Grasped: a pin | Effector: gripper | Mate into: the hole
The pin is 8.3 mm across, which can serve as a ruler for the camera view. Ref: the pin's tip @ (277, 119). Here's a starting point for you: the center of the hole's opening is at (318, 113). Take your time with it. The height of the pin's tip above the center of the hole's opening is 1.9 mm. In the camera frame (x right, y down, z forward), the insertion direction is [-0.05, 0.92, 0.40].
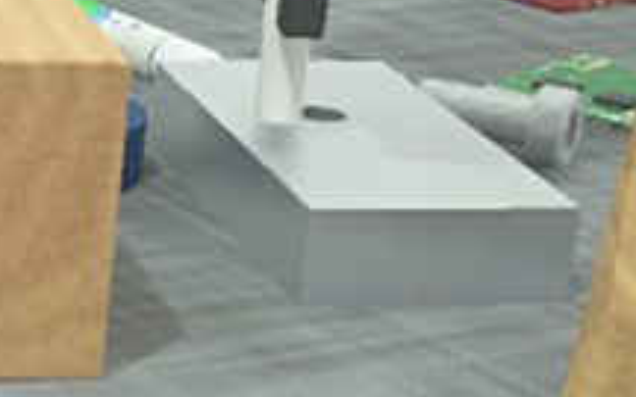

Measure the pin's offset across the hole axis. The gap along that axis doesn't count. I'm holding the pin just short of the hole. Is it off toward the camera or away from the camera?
It's off toward the camera.
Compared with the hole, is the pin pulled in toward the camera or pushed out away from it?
Pulled in
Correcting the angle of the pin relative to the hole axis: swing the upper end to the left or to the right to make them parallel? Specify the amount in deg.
right, 1.0 degrees
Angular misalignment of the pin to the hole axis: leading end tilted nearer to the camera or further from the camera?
nearer
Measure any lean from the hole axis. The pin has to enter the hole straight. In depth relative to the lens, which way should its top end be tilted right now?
Toward the lens
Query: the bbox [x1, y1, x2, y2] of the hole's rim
[290, 106, 347, 122]
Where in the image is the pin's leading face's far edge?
(278, 116)
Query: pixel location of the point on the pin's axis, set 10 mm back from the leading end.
(283, 62)
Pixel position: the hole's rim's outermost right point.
(347, 116)
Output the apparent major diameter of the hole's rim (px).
58 px
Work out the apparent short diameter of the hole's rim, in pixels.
15 px
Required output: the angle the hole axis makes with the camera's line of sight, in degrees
74.8 degrees
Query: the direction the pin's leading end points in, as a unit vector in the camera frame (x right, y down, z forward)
[-0.05, 0.96, 0.28]
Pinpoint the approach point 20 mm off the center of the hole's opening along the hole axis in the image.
(333, 4)
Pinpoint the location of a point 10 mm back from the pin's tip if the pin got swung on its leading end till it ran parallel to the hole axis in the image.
(284, 64)
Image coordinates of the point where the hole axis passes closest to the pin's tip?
(320, 103)
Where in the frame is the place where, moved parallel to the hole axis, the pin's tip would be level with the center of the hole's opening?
(276, 129)
